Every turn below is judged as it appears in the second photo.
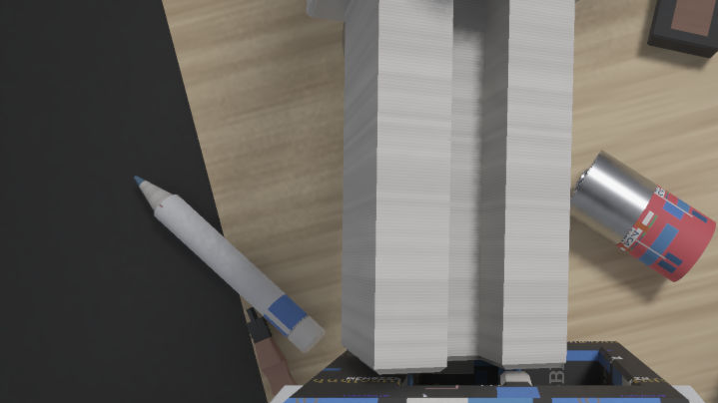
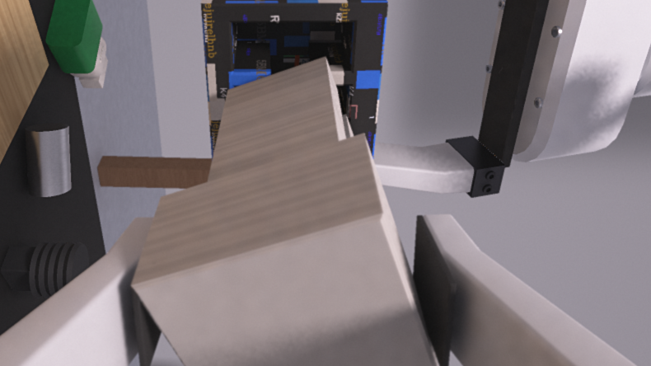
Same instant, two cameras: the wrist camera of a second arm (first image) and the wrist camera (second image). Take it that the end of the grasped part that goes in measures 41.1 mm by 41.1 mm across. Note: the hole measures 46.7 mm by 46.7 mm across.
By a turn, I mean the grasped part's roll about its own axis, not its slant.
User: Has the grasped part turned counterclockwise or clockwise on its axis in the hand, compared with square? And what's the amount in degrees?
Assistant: counterclockwise, 19°
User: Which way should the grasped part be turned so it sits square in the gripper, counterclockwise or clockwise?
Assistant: clockwise
